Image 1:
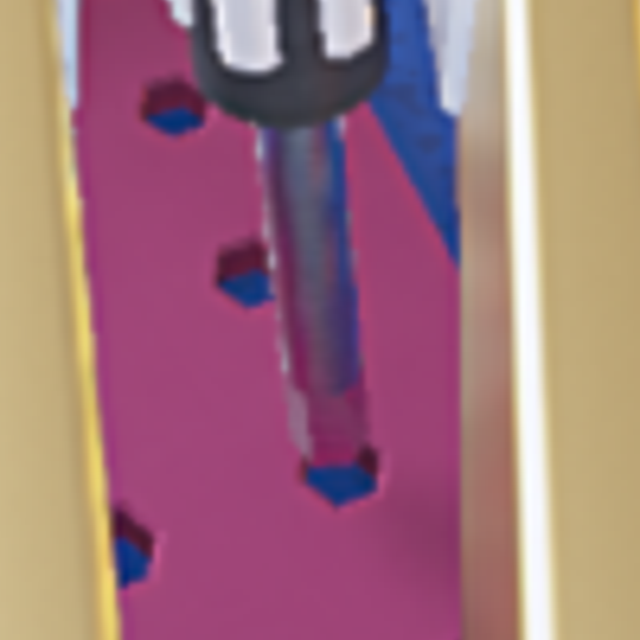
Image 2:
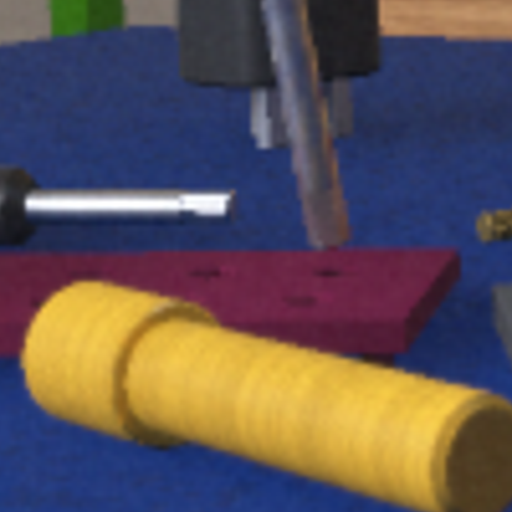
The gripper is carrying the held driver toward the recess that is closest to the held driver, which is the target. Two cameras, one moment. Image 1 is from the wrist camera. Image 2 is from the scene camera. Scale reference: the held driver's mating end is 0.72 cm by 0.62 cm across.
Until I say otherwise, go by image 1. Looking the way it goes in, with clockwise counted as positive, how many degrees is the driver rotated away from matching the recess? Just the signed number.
+20
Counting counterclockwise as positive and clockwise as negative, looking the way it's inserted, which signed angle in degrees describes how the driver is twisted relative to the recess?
-20°
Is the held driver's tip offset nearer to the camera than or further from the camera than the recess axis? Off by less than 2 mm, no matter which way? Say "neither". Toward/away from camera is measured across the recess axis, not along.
neither
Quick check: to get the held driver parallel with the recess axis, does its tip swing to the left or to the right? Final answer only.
left
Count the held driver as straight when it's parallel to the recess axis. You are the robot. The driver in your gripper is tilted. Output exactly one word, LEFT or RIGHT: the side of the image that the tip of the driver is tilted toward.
RIGHT
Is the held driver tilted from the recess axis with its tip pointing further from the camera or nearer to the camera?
nearer
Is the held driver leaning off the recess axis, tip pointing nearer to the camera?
yes
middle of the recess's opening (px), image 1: (343, 464)
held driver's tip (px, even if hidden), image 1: (330, 437)
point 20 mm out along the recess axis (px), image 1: (355, 335)
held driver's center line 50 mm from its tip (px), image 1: (287, 25)
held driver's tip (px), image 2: (331, 244)
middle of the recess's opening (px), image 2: (336, 270)
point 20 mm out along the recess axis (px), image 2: (330, 153)
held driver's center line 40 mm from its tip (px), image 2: (285, 13)
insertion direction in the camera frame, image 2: [0.05, 1.00, 0.06]
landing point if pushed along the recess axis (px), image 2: (333, 272)
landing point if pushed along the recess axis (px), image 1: (328, 467)
